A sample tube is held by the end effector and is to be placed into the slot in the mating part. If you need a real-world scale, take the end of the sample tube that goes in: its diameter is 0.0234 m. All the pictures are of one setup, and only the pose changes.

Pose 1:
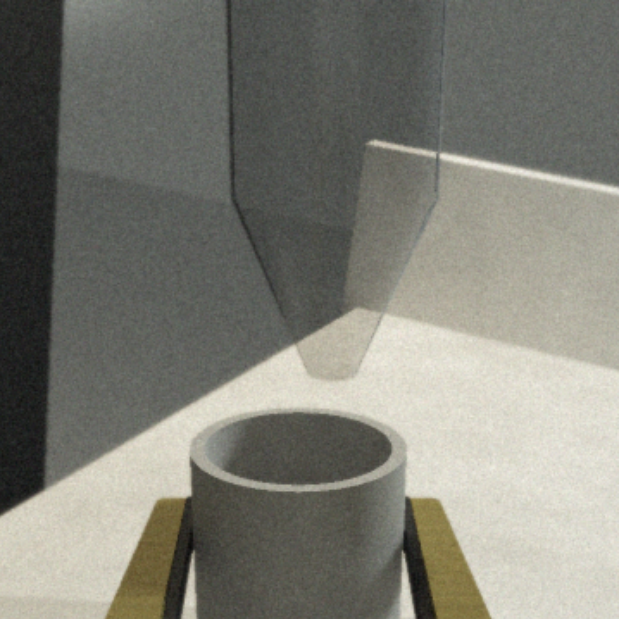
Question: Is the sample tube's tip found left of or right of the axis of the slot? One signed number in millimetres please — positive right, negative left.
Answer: 4.1

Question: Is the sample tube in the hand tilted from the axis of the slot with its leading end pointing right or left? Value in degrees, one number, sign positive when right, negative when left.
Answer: 0

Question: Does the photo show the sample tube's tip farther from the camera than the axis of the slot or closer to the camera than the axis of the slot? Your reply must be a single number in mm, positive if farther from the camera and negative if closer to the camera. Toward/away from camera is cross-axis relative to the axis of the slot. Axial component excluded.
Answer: -5.8

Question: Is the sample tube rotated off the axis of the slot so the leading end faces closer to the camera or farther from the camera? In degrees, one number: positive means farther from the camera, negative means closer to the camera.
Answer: 0

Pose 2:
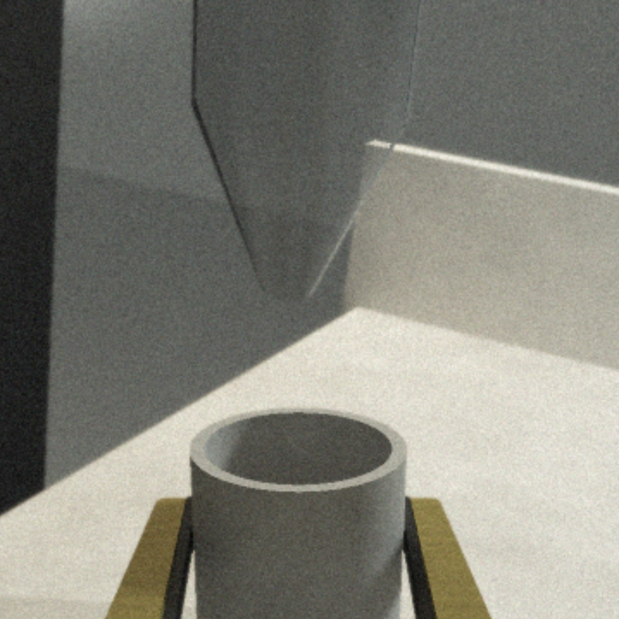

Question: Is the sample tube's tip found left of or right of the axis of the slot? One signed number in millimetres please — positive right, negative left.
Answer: -1.3

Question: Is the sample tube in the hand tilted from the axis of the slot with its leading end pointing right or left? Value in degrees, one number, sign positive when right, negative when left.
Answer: -4

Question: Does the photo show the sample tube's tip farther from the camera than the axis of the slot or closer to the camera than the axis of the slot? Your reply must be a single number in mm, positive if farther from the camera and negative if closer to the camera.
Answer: -5.9

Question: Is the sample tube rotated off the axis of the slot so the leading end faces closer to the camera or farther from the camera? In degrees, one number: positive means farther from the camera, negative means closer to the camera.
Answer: 8

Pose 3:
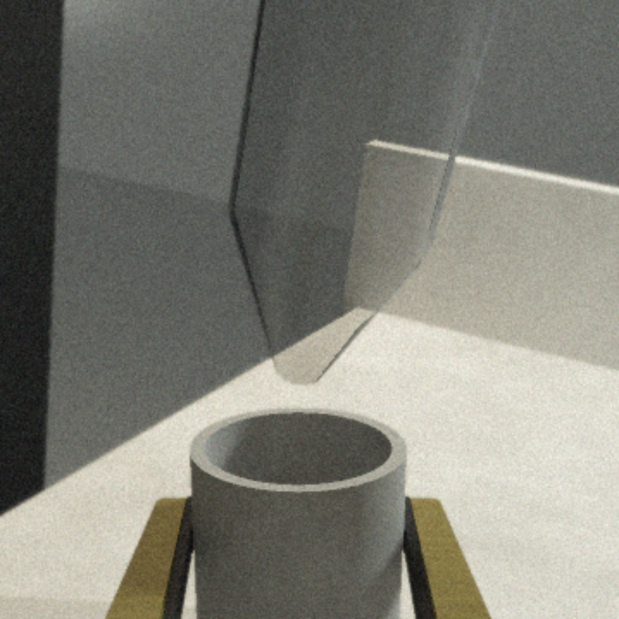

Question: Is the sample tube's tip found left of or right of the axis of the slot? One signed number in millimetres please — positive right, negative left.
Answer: 0.0

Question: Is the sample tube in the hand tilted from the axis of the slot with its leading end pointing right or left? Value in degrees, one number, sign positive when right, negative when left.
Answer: -10

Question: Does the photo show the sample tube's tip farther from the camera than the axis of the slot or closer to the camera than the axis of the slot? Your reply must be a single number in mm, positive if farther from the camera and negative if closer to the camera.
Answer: -0.3

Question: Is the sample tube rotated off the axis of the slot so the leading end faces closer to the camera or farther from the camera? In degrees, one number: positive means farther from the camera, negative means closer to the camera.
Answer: 17

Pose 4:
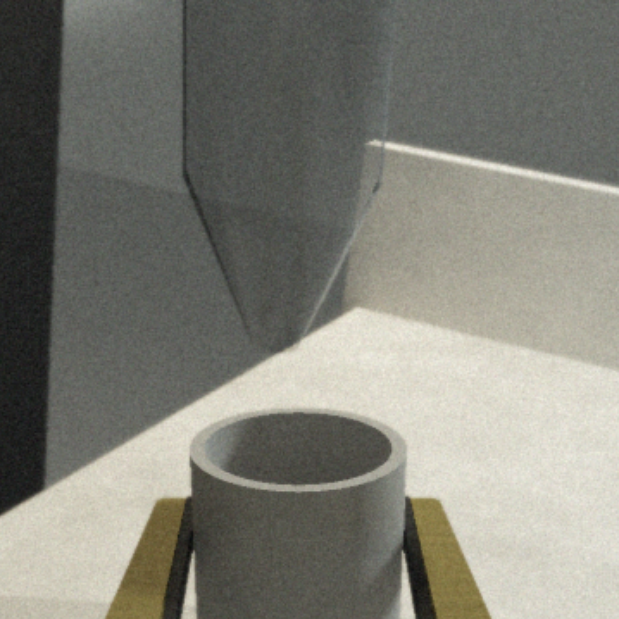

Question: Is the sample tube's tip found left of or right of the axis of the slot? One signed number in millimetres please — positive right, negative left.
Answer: -2.8

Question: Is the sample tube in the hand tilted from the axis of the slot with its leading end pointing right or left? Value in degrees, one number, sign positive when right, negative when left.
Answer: -3

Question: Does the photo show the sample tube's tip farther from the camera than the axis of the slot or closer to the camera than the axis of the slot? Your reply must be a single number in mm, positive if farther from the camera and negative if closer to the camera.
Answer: 2.3

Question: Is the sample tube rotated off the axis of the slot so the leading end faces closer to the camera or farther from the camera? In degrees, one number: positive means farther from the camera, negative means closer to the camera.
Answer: 4

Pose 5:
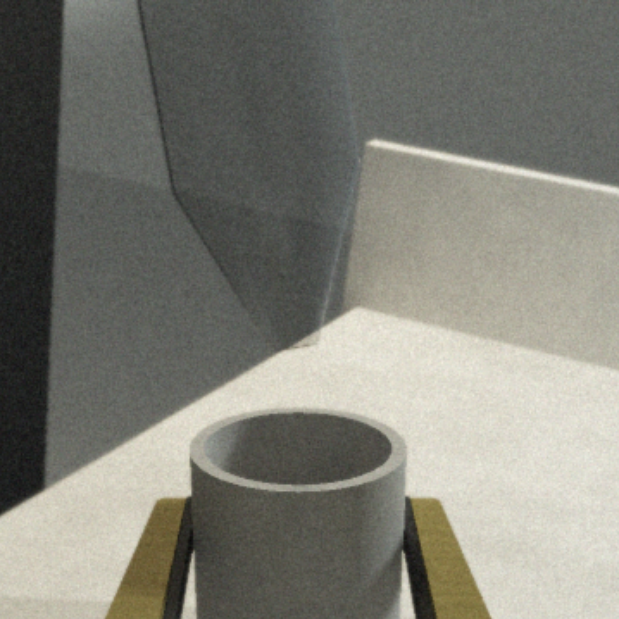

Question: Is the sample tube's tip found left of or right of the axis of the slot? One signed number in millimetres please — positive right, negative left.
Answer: -0.4

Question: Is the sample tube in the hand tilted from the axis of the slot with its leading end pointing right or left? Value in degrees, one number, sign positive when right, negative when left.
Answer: 10

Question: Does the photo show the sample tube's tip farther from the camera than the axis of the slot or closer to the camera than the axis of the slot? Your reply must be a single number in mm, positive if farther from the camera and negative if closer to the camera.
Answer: 2.3

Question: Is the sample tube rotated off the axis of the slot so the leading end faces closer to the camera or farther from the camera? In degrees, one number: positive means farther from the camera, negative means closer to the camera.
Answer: -16

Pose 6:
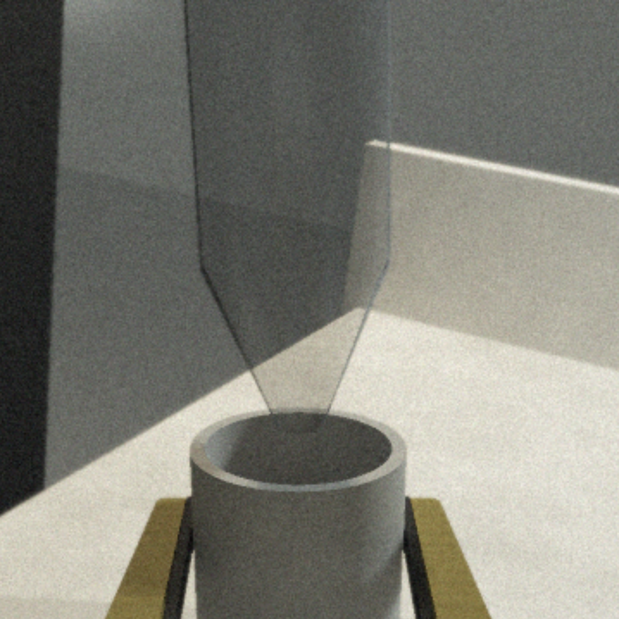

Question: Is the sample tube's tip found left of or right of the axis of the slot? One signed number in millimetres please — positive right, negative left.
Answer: 0.3

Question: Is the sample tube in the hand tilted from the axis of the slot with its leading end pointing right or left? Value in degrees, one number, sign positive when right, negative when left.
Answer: 2

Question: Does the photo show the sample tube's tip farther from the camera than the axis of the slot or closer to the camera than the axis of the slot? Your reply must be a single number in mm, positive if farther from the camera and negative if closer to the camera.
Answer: 2.2

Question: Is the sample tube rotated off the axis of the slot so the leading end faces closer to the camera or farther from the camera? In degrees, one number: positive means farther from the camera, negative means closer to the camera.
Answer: -3

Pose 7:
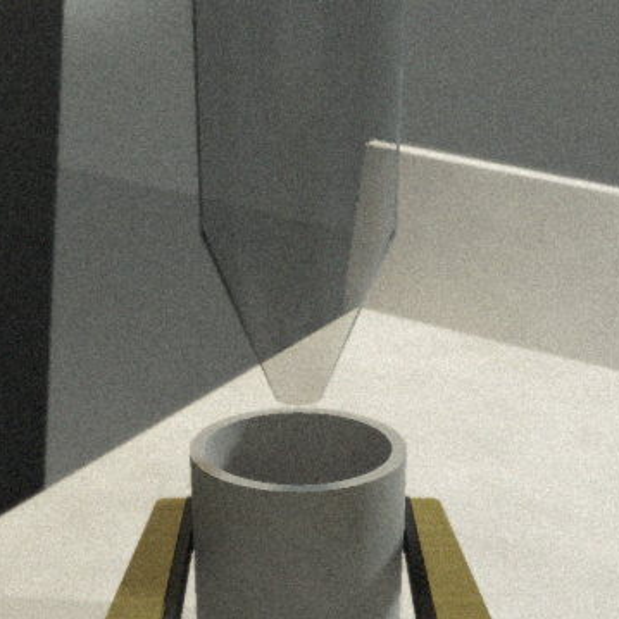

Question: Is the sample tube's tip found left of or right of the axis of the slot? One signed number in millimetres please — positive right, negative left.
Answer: 0.0

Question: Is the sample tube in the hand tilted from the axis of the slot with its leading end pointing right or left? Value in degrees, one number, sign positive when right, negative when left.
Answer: 0

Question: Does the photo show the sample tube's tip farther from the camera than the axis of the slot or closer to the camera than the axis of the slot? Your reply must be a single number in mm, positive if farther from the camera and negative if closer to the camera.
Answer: 0.0

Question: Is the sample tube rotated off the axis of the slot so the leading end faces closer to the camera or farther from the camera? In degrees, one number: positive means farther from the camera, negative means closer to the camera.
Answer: 0

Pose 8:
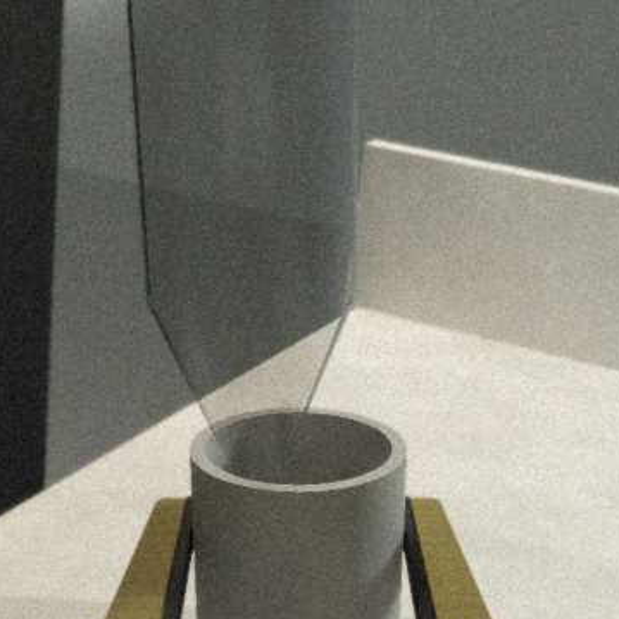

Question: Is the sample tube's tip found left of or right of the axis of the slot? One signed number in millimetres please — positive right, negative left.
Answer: -5.0

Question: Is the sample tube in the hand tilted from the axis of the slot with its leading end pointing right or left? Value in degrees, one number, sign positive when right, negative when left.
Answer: 1

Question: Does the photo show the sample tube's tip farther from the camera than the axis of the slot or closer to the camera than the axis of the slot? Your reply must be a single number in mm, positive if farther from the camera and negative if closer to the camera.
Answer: -12.4

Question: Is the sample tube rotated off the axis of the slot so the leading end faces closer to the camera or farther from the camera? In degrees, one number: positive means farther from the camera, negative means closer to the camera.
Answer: -2
